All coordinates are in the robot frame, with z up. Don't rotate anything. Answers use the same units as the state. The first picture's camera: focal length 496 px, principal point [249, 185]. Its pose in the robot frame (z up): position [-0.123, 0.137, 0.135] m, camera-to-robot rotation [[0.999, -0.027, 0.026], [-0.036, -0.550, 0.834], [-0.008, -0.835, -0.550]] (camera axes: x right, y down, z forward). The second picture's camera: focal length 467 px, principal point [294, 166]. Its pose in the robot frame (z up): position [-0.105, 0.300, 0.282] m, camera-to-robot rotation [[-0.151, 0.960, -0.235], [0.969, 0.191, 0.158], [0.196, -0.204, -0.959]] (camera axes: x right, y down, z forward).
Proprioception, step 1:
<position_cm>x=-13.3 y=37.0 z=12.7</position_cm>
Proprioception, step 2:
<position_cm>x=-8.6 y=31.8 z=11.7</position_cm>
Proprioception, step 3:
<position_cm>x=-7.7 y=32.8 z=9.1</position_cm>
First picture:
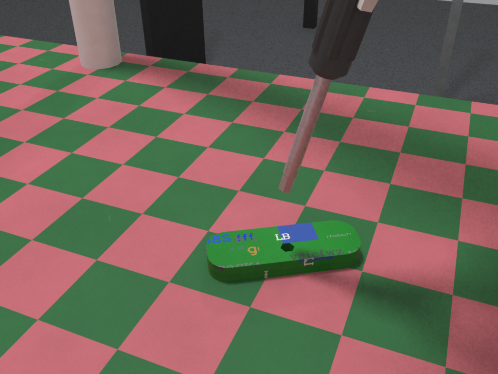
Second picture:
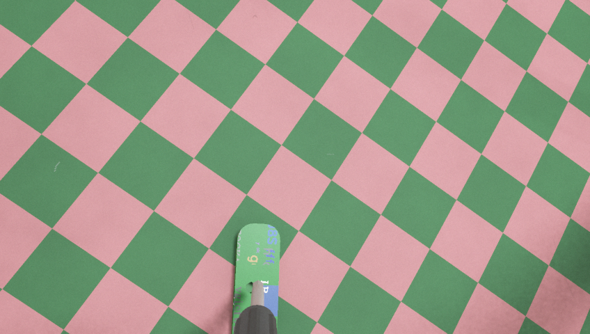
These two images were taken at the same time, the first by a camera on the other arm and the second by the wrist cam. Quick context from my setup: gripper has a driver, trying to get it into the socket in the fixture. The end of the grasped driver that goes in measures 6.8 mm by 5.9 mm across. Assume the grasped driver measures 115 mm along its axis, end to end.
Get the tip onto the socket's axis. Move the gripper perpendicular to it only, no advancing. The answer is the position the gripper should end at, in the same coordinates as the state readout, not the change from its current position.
x=-7.4 y=32.8 z=9.1
